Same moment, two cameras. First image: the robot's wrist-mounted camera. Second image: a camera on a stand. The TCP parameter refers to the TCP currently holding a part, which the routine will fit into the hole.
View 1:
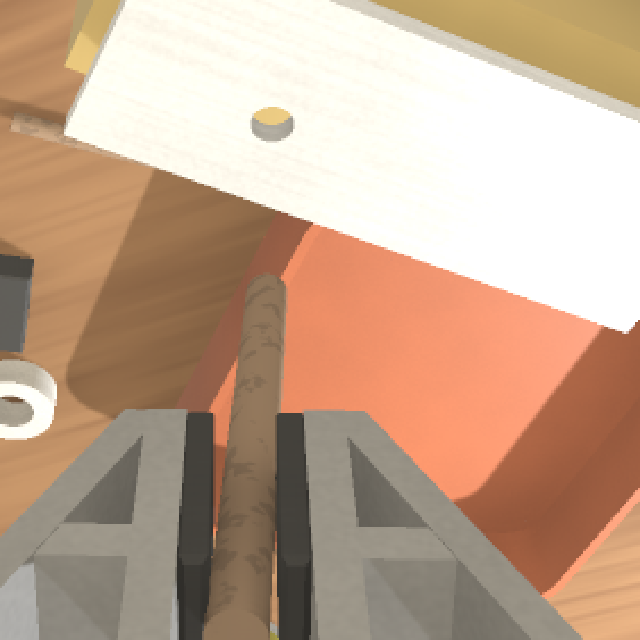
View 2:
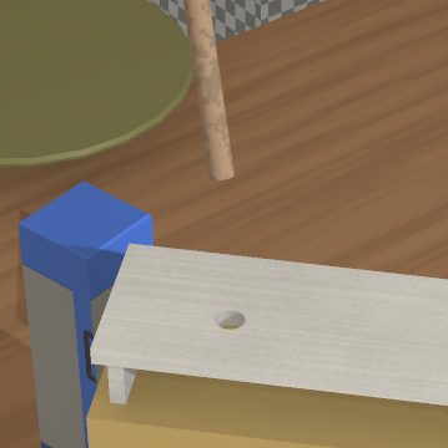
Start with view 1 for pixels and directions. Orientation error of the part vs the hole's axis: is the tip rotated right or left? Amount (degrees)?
Right, 2°

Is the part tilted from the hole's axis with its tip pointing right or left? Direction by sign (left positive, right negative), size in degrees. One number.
-2

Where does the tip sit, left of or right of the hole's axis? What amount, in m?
Left, 0.0009 m

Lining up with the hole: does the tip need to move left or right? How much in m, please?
Right, 0.0009 m

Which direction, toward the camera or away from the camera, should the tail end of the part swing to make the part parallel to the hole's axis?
Away

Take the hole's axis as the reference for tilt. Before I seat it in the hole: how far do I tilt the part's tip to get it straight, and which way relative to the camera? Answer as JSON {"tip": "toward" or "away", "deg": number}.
{"tip": "toward", "deg": 21}

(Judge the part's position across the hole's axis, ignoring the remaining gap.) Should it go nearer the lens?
No

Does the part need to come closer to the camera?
No.
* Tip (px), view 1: (266, 292)
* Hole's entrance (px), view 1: (272, 124)
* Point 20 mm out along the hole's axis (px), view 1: (274, 230)
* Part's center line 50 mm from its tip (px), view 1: (241, 574)
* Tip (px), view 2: (222, 176)
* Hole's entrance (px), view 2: (230, 319)
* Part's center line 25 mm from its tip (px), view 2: (201, 34)
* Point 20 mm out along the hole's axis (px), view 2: (229, 233)
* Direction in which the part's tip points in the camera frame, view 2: [0.11, 0.92, 0.38]
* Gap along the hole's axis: 0.0315 m
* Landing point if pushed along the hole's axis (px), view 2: (223, 315)
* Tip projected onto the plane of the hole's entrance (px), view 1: (264, 115)

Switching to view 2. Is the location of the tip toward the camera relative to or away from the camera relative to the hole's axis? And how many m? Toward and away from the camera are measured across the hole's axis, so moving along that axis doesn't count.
Away, 0.0011 m

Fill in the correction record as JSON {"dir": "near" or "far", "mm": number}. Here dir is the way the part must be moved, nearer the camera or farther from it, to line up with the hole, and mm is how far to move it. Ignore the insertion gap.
{"dir": "near", "mm": 1.1}

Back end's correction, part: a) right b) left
a
